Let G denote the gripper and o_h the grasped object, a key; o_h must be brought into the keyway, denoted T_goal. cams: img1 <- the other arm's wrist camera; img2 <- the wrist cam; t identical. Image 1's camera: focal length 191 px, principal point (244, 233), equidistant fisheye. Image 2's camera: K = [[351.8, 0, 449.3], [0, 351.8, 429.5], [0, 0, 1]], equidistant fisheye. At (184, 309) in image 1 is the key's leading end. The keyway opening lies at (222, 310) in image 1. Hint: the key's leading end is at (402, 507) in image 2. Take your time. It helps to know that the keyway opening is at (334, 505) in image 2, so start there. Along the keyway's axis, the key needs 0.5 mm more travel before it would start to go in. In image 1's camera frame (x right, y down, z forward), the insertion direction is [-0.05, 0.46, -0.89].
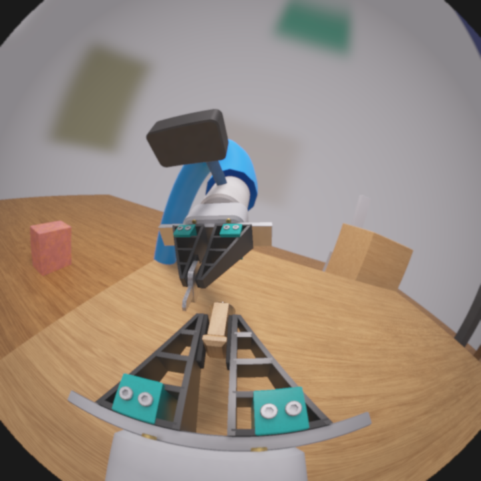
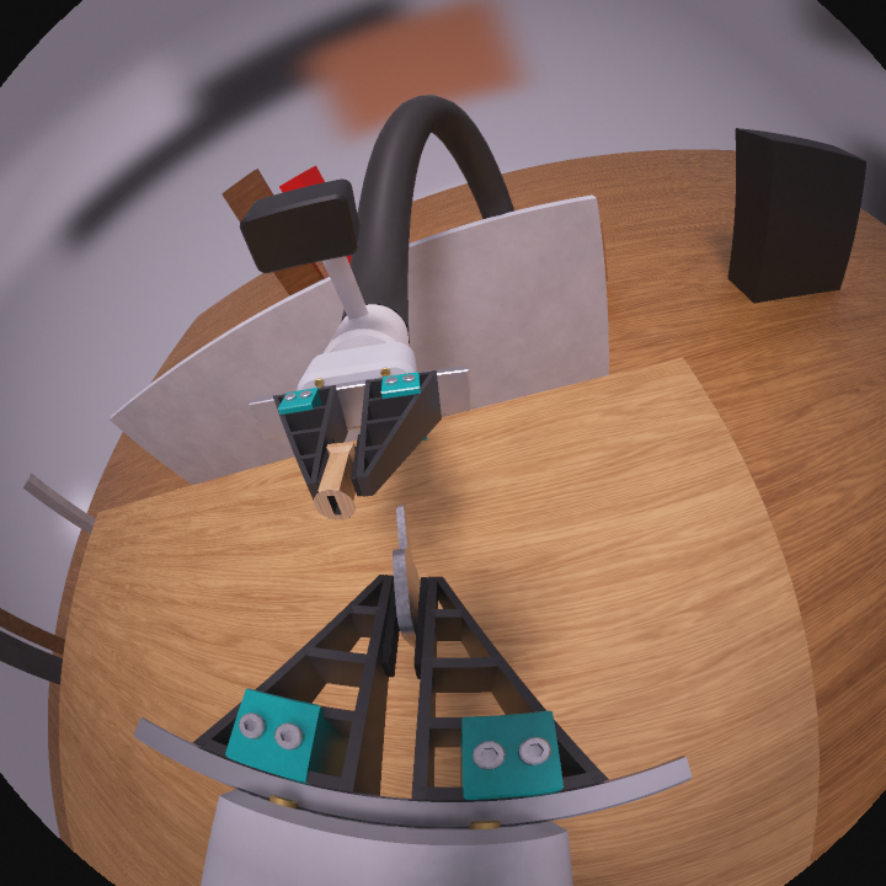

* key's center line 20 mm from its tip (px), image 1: (191, 291)
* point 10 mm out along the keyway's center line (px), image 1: (224, 298)
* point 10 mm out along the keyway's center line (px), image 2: (329, 527)
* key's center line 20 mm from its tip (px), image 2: (406, 560)
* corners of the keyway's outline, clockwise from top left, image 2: (326, 496), (334, 495), (342, 514), (334, 514)
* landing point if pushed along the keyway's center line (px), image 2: (402, 506)
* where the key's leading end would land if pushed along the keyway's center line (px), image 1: (183, 309)
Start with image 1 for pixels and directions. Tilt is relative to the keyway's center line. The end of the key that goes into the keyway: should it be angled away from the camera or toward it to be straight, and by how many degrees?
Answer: Away from the camera, 11°
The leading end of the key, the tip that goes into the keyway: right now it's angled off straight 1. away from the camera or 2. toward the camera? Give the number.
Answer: 2
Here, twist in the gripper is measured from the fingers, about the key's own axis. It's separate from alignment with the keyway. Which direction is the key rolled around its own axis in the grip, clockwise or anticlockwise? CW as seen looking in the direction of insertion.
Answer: anticlockwise
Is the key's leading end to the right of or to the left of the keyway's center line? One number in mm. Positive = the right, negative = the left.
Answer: -21.5
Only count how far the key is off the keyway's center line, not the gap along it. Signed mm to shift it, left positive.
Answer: -21.5 mm
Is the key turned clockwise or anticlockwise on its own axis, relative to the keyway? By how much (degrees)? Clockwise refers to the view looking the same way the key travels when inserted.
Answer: anticlockwise, 2 deg
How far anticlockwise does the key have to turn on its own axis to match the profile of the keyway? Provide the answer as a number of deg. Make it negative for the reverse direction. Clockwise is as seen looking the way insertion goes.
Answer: -2
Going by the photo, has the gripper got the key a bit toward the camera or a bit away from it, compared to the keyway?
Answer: A bit away from the camera, 9.6 mm.
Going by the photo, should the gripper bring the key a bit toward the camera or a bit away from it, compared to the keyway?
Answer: A bit toward the camera, 9.6 mm.
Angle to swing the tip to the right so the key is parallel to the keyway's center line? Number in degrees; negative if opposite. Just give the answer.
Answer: -1
